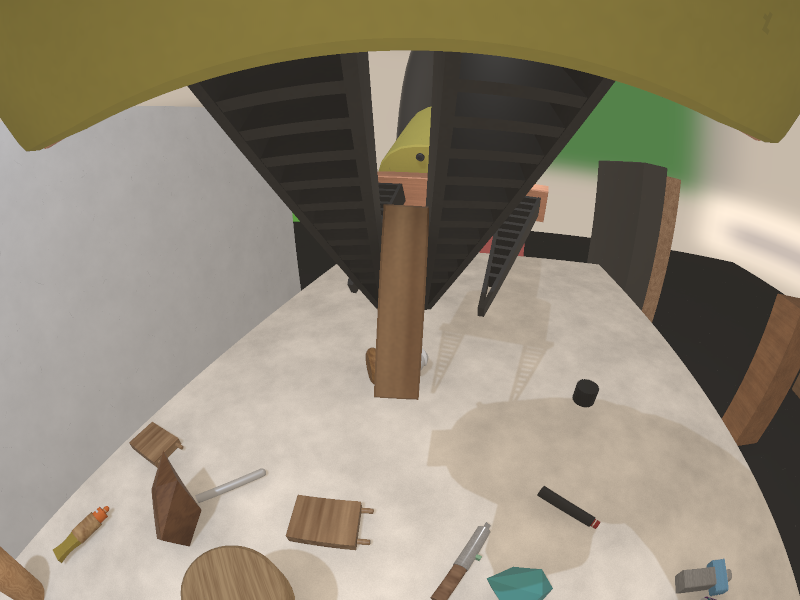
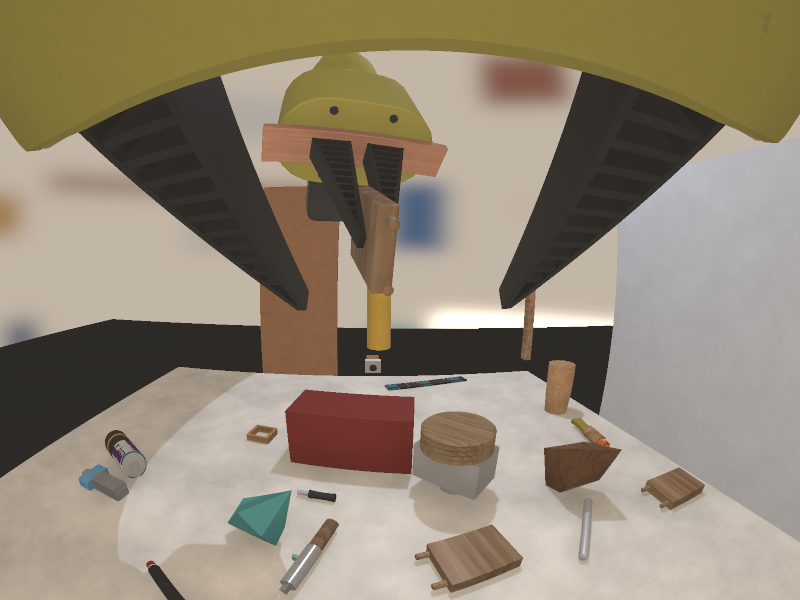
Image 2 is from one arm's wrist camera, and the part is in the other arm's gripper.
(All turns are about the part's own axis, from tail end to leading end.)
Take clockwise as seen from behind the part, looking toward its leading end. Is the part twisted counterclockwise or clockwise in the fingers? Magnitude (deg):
clockwise, 4°
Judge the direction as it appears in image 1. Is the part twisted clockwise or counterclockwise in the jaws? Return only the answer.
clockwise
